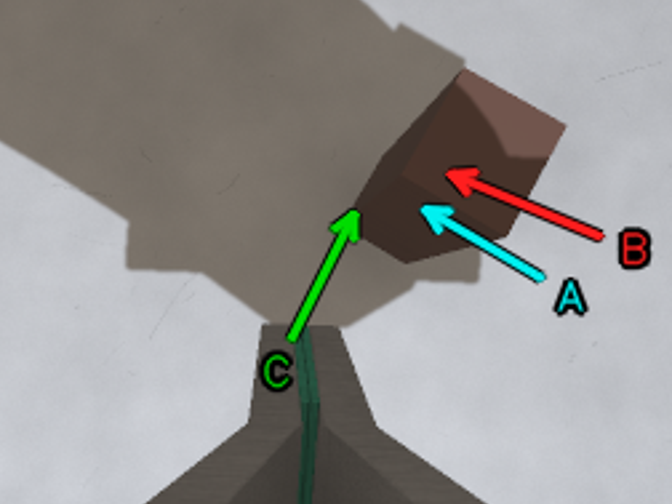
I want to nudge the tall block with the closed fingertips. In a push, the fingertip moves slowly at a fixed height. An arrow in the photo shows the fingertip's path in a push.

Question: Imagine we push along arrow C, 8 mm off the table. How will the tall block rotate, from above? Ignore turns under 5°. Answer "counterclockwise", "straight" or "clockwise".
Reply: clockwise
